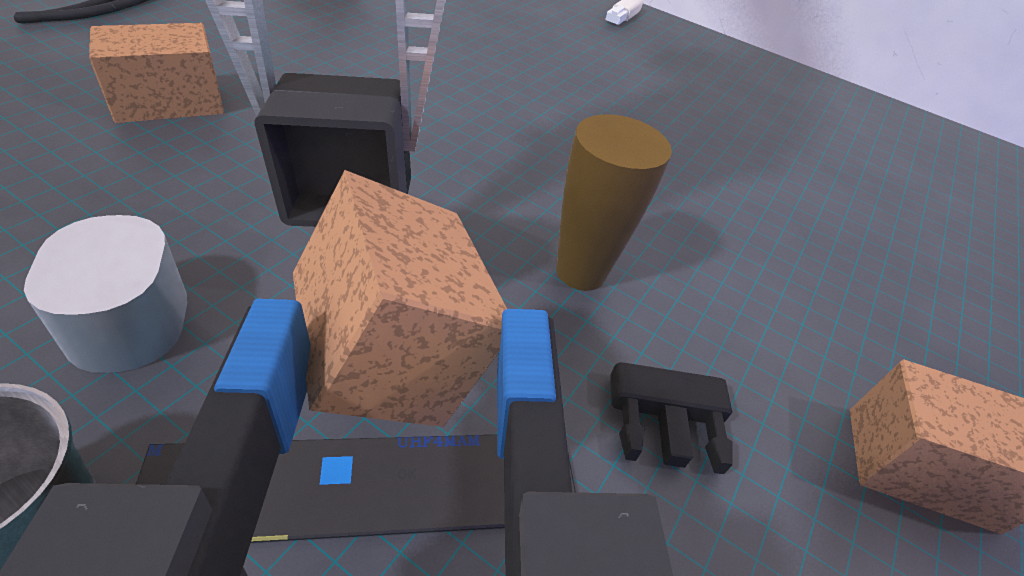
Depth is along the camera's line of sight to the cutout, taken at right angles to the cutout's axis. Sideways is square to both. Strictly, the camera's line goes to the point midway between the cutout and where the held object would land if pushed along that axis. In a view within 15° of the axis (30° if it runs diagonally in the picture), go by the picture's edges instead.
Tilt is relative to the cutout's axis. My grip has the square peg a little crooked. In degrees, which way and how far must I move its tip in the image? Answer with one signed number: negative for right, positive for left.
-16°
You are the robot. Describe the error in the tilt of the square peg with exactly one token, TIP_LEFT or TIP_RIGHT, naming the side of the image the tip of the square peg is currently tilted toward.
TIP_LEFT
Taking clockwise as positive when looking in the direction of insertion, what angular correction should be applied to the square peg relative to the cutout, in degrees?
-31°
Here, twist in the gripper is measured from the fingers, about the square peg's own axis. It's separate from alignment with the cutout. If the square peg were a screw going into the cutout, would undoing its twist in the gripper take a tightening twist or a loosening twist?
It would take a loosening twist of 30 degrees.
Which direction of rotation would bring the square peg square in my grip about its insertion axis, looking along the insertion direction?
Counterclockwise
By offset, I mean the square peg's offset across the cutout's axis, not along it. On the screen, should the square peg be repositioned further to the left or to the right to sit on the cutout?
It should be repositioned further to the left.
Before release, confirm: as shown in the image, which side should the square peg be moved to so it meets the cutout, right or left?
Left
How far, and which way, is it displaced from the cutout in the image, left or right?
16.0 mm right
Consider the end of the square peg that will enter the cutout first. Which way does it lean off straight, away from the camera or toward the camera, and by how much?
Away from the camera, 11°
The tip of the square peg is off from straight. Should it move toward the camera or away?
toward
